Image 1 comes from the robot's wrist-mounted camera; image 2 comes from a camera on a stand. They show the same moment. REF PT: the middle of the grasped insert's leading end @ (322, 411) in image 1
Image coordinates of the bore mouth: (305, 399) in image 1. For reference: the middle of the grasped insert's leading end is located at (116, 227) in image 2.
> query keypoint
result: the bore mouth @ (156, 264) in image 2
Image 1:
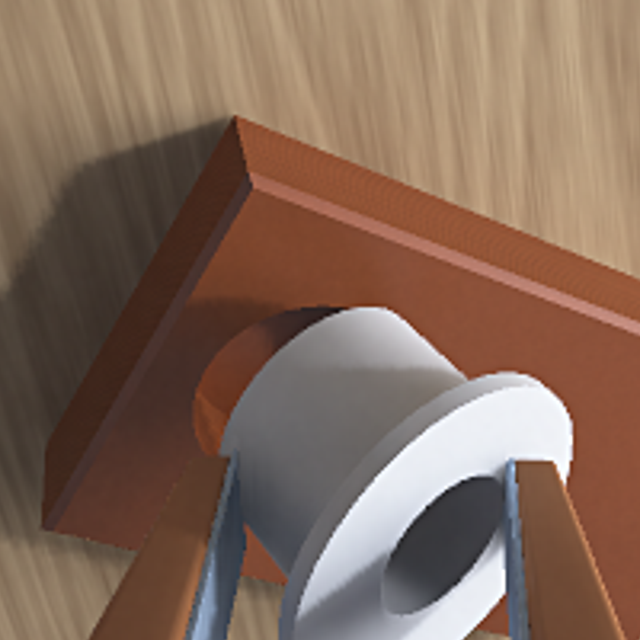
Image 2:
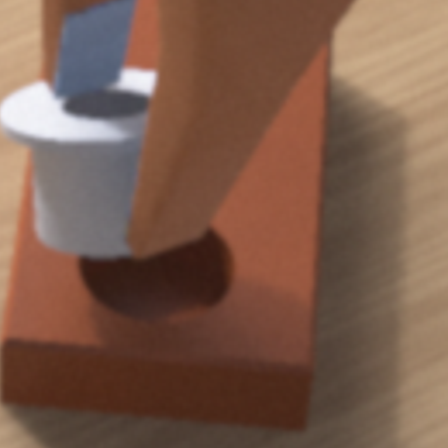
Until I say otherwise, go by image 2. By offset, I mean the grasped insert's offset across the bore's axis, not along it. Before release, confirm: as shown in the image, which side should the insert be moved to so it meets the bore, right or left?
Right
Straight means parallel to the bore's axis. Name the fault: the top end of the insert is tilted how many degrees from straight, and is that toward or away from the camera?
24 degrees away from the camera
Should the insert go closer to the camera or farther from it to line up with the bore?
Farther
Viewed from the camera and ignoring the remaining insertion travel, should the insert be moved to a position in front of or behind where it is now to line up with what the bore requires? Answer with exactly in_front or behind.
behind
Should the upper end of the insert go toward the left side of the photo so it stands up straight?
No
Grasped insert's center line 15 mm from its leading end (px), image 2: (110, 130)
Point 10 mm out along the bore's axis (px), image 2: (160, 217)
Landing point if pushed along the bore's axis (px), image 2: (113, 277)
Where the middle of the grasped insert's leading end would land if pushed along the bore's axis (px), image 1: (304, 344)
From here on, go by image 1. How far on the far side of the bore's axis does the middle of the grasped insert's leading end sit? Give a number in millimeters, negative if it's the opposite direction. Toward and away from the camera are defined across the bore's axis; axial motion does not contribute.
-7.2
